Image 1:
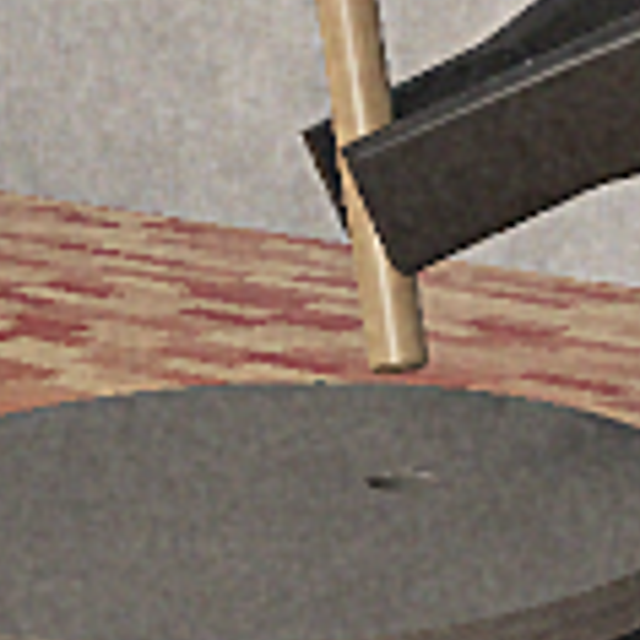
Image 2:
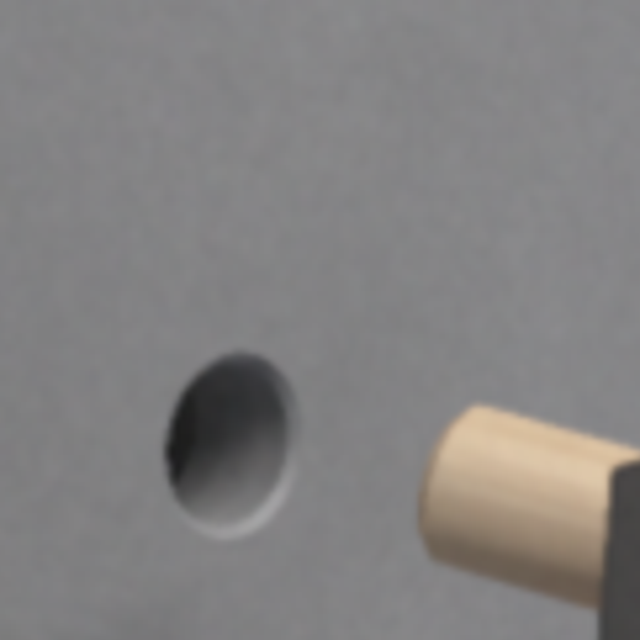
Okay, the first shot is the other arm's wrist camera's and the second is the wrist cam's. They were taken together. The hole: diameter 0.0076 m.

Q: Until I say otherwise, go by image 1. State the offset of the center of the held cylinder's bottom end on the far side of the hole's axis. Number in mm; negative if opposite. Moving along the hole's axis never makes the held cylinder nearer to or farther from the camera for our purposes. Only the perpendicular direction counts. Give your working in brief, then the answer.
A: Image 1: tip at (400, 370), hole at (402, 480)
Image 2: tip at (446, 480), hole at (235, 446)
Let g be the gap along the axis, d the offset away from image 1's camera, and s the offset to the right in image 1
s ≈ 0.3 mm
In image 1 it looks 12.3 mm out along the axis: 0.96 g + 0.28 d = 12.3
In image 2 it looks -0.2 mm across the axis (down is positive): 0.55 d + 0.83 s = -0.2
Solving: g = 13.1 mm, d = -0.8 mm
So: -0.8
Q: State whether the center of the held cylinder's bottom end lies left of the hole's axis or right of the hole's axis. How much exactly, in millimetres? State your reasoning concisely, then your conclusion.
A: Tip at (400, 370), hole at (402, 480)
Gap along the axis ≈ 13.1 mm
Pushed straight in, it lands at (404, 482)
Its miss has a component of 2.2 px right
Scale that way ≈ 8.64 px/mm
Offset = 2.2 / 8.64 = 0.3 mm
So: right, 0.3 mm
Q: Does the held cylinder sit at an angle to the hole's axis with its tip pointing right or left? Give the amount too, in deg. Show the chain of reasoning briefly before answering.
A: Tip at (400, 370)
30 mm back along its center line: (361, 101)
If it were straight, that would be at (388, 92)
The difference has a component of 28.4 px left
At about 9.23 px/mm, that's 28.4 / 9.23 = 3.1 mm
Its back end leans asin(3.1 / 30) = 6° that way, so its tip points right
So: right, 6°
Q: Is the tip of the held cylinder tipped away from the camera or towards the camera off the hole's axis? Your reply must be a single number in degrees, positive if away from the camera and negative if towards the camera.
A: -19
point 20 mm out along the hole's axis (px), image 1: (395, 308)
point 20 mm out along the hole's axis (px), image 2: (587, 513)
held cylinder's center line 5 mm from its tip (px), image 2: (555, 513)
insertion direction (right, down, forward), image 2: [-0.83, -0.17, 0.53]
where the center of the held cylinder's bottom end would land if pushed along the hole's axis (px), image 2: (223, 438)
